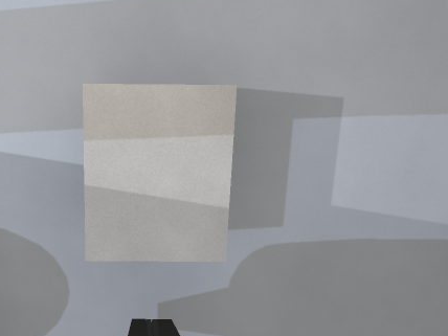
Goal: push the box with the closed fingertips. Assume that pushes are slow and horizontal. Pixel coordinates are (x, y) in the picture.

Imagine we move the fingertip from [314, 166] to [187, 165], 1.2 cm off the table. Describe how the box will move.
It slides along with almost no turn.
